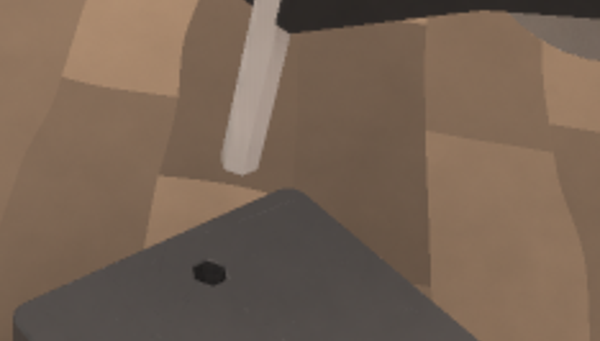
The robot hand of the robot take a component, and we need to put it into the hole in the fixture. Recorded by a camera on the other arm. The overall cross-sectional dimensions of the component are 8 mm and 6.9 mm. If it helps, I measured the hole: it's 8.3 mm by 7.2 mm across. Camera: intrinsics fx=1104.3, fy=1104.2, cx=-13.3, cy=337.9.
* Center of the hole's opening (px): (210, 271)
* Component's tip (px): (239, 162)
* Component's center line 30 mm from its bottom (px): (267, 37)
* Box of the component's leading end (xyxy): [221, 151, 257, 174]
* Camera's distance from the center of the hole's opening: 25.9 cm
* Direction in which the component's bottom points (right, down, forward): [-0.01, 0.66, 0.75]
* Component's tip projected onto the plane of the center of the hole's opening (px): (213, 272)
